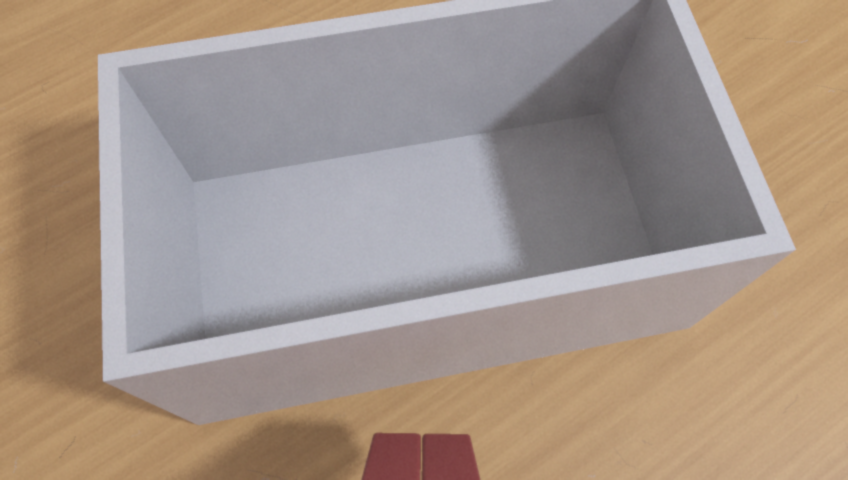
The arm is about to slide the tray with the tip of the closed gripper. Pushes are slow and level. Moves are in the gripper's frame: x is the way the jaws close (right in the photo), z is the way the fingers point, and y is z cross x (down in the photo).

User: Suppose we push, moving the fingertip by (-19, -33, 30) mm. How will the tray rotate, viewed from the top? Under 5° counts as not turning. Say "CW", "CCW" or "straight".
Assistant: CW

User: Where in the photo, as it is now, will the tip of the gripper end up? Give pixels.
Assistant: (335, 239)

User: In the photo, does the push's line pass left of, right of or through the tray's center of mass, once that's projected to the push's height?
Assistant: Left of it
